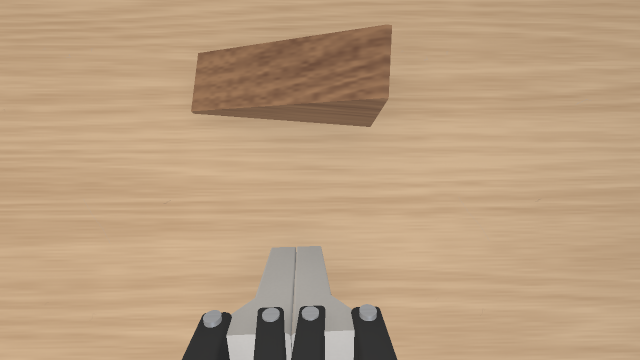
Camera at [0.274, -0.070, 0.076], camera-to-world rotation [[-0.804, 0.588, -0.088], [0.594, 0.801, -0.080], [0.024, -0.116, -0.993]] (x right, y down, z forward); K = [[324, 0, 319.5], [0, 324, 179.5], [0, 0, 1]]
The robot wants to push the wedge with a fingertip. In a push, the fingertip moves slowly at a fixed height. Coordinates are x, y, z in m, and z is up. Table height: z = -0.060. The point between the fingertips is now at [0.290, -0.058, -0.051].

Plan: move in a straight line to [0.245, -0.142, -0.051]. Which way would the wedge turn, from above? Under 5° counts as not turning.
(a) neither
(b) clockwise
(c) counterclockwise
b
